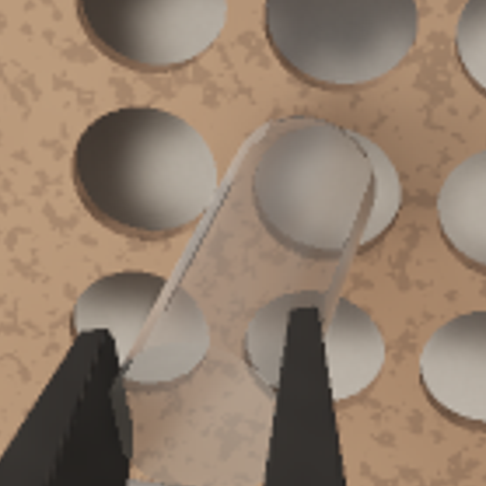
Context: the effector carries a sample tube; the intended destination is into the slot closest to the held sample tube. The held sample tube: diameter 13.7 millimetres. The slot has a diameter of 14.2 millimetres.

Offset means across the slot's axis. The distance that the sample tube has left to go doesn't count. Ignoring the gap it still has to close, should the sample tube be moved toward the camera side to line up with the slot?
No
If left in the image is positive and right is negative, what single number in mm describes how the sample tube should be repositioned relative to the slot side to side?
-2 mm
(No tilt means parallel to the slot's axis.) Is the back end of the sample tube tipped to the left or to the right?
left
